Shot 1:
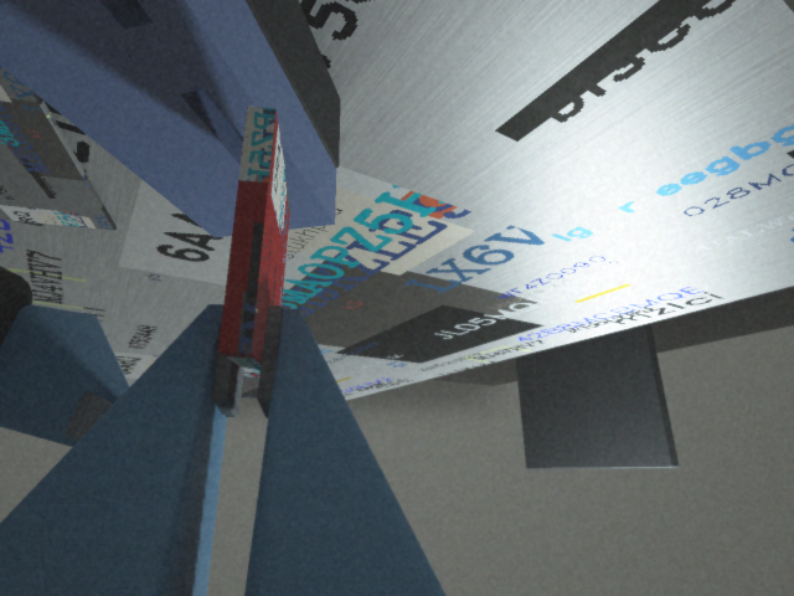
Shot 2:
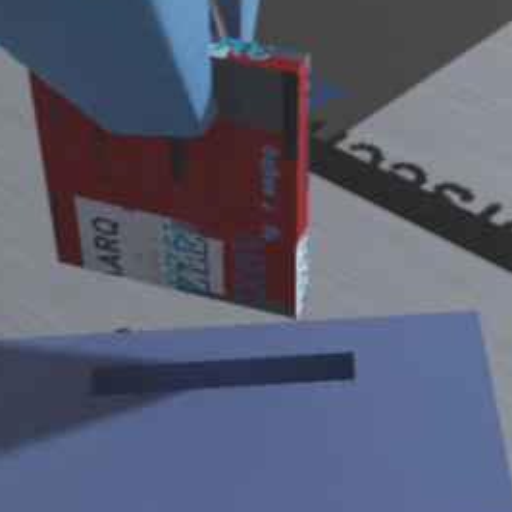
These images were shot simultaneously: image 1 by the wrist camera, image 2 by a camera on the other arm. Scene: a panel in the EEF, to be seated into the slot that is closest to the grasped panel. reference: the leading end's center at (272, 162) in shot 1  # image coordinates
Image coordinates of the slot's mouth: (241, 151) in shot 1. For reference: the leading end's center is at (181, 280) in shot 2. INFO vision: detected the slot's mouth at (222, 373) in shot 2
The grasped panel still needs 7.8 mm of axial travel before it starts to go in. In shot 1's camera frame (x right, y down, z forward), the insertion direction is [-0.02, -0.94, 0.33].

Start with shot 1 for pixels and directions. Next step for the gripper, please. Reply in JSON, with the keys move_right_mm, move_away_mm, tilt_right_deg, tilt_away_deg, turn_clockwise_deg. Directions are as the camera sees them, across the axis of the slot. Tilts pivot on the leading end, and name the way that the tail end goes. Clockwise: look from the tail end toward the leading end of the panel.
{"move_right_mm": -6.2, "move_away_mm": 9.3, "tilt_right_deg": 1, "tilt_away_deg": -5, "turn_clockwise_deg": -19}
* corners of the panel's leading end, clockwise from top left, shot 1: (247, 104), (276, 108), (290, 203), (270, 201)
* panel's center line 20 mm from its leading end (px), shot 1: (262, 263)
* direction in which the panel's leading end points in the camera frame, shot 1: [0.02, -0.97, 0.26]
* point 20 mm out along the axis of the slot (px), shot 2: (206, 255)
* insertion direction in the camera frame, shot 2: [0.03, 0.80, 0.60]
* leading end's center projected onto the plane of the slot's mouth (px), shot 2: (187, 323)
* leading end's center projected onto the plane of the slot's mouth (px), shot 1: (275, 128)
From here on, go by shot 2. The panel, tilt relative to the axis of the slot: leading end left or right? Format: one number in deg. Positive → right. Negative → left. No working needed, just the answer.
-3.4
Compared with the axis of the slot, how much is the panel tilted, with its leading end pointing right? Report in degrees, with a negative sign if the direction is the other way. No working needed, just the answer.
-3.4
